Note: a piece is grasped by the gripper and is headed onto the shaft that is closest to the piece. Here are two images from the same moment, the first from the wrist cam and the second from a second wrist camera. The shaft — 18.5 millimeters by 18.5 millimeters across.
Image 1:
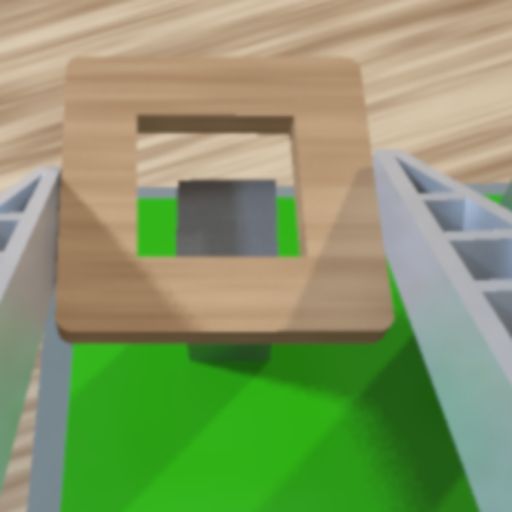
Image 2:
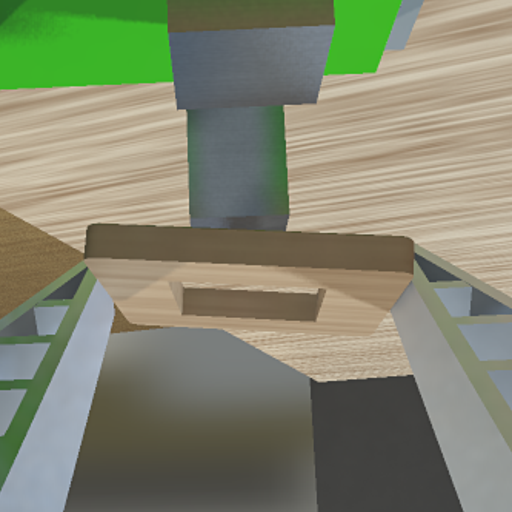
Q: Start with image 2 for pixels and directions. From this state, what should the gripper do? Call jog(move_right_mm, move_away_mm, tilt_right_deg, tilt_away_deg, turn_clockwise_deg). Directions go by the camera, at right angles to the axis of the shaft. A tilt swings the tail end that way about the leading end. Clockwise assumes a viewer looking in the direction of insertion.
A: jog(-1.7, -0.1, 6, 0, 2)
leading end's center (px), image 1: [216, 200]
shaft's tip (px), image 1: [226, 222]
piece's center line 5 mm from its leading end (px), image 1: [218, 186]
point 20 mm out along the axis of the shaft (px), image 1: [225, 166]
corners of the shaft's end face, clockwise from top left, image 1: [177, 179], [275, 178], [278, 267], [175, 268]
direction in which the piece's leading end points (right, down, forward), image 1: [-0.02, 0.45, 0.89]
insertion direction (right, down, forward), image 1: [0.08, 0.44, 0.89]
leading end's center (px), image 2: [249, 272]
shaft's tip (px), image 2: [238, 232]
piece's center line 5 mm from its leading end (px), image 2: [247, 298]
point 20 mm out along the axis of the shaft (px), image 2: [242, 332]
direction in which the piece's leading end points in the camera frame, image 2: [0.07, -0.98, 0.19]
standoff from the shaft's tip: 8 mm
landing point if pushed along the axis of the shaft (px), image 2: [247, 232]
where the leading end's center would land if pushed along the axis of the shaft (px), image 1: [217, 222]
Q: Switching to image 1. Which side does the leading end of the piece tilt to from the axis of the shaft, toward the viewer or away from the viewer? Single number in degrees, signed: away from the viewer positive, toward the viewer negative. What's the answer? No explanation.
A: -0.1
